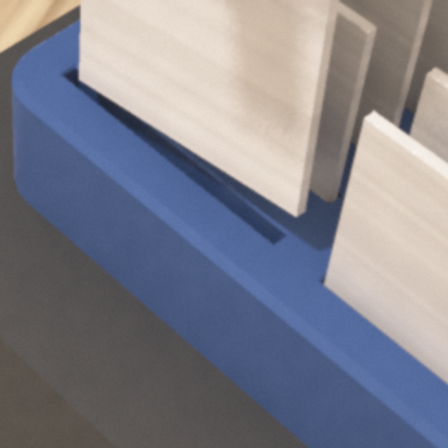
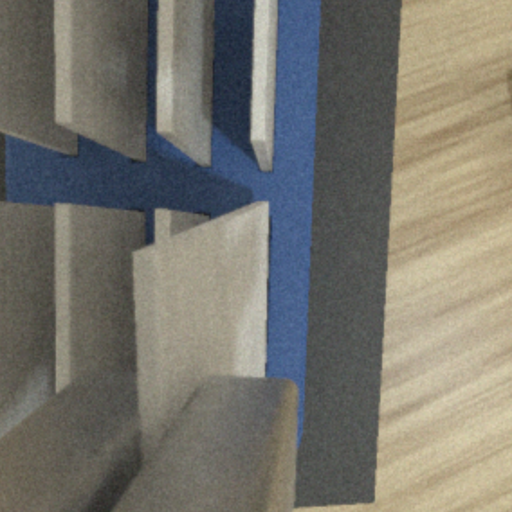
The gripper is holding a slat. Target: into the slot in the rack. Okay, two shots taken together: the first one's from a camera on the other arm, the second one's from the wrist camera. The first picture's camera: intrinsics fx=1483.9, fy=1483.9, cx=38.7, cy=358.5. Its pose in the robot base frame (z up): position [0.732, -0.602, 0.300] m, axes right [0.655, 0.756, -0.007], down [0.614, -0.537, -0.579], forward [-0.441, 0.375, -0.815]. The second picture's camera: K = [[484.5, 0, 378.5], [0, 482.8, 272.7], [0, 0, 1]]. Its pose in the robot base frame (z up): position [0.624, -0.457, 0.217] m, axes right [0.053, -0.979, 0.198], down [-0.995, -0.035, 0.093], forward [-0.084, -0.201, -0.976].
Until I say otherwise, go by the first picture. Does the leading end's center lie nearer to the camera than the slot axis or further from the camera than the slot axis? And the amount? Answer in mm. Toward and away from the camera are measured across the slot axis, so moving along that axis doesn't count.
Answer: nearer, 3.3 mm
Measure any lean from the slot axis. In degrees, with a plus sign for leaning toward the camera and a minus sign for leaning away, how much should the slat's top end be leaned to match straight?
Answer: +10.7°
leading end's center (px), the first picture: (185, 142)
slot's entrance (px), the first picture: (170, 150)
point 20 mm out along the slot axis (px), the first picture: (177, 74)
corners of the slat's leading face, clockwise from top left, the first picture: (79, 80), (88, 76), (303, 211), (295, 217)
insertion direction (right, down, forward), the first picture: [0.01, 0.58, 0.82]
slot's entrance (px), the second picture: (260, 329)
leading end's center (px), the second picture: (261, 317)
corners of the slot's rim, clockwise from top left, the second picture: (256, 216), (270, 216), (263, 437), (249, 437)
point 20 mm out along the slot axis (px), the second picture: (256, 347)
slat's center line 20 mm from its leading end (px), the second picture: (245, 346)
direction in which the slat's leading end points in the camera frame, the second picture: [-0.06, -0.22, 0.97]
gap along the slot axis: 5.9 mm
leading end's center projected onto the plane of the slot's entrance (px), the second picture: (262, 313)
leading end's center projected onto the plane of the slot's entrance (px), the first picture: (183, 164)
